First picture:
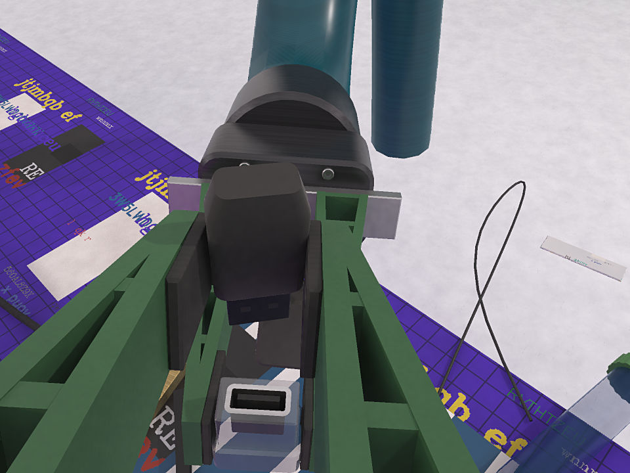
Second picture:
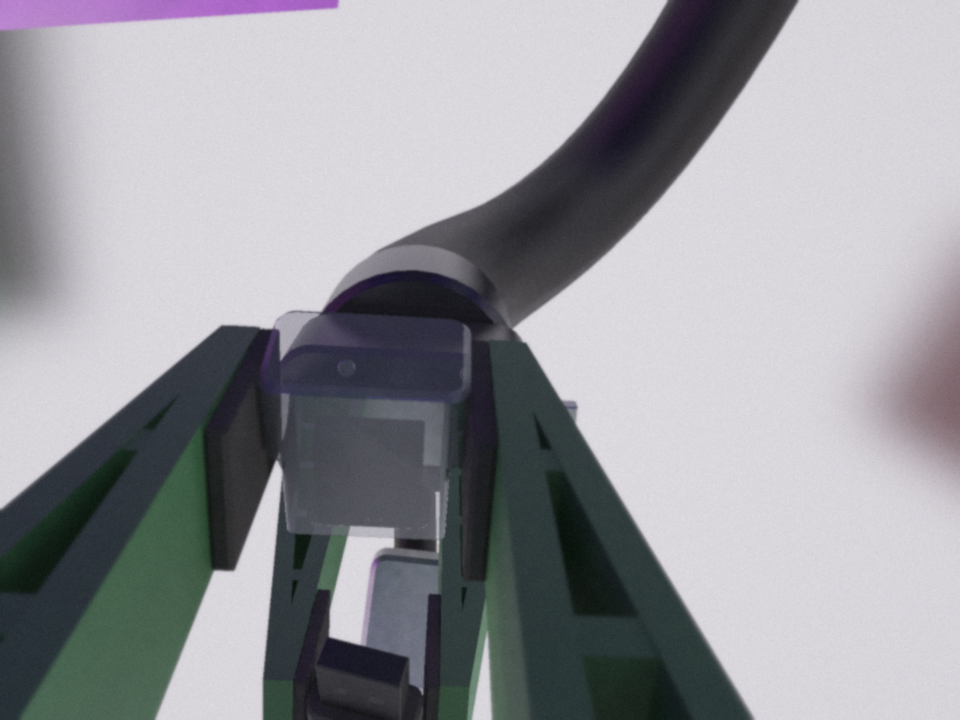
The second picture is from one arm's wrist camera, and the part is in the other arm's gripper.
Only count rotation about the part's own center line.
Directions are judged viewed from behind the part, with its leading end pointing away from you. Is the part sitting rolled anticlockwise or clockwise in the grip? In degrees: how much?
anticlockwise, 13 deg

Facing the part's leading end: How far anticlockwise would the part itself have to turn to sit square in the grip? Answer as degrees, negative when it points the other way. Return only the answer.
13

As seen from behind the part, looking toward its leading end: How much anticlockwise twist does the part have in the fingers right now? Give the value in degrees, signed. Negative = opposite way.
13

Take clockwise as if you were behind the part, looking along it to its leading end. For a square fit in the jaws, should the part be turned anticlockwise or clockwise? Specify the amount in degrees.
clockwise, 13 deg
